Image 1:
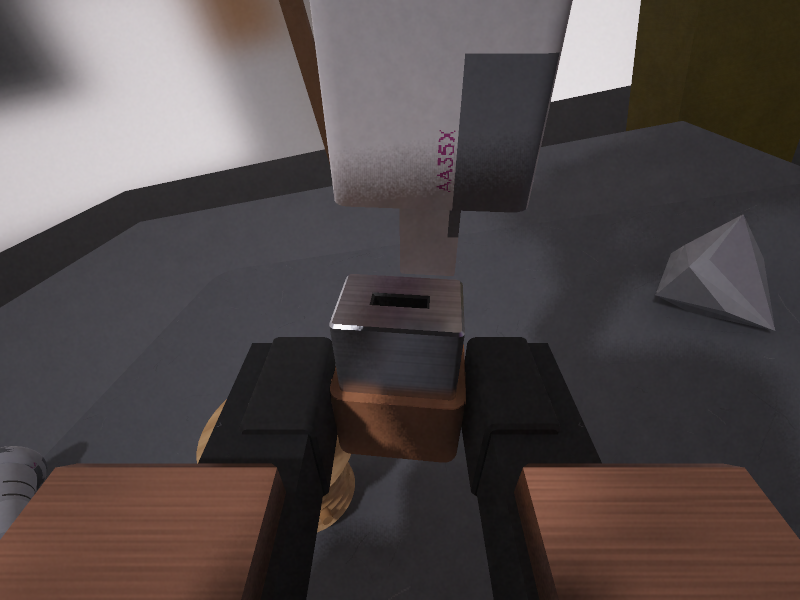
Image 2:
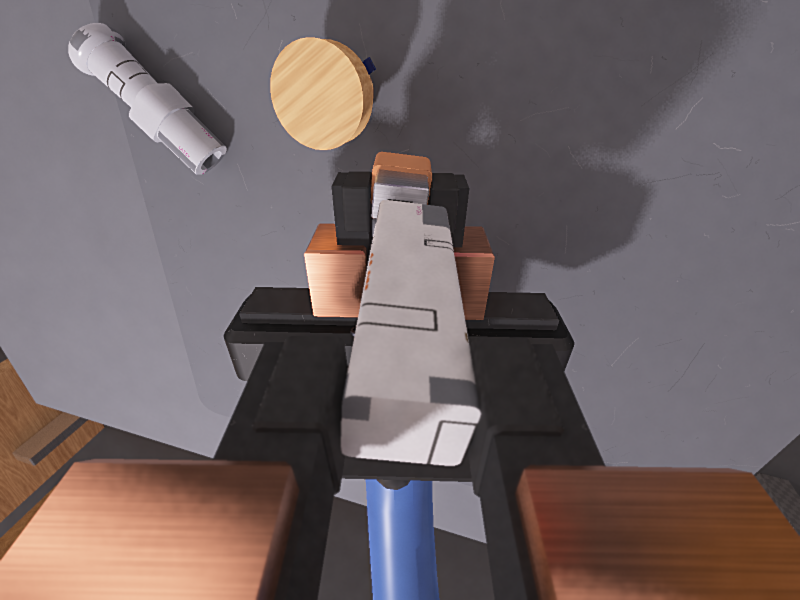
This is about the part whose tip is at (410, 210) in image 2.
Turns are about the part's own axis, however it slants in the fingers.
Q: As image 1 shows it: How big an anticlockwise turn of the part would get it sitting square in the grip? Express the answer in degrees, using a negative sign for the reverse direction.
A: 7
